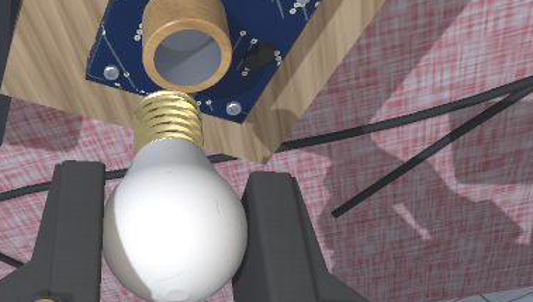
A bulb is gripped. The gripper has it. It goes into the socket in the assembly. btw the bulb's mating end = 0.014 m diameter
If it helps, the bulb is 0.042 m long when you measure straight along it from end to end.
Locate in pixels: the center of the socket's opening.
[187, 58]
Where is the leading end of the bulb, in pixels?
[167, 114]
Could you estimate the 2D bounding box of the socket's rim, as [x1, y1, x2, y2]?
[153, 29, 221, 86]
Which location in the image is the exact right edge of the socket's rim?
[221, 55]
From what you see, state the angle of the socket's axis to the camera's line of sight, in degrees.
36°
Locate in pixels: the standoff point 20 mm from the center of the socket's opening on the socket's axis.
[193, 117]
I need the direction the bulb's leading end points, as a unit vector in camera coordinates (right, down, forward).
[-0.02, -0.77, 0.64]
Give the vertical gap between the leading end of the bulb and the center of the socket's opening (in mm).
19.5 mm
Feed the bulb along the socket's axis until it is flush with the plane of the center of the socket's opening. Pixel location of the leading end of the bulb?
[163, 57]
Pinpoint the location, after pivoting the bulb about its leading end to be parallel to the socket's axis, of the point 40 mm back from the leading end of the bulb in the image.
[176, 277]
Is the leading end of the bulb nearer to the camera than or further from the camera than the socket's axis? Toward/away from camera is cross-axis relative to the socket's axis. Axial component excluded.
Nearer
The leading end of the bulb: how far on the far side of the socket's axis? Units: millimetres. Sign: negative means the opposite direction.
-1.0
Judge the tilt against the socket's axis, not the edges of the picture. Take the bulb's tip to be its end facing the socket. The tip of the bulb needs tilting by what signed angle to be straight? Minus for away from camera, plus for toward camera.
-2°
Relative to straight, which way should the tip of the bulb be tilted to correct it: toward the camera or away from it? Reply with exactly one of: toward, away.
away
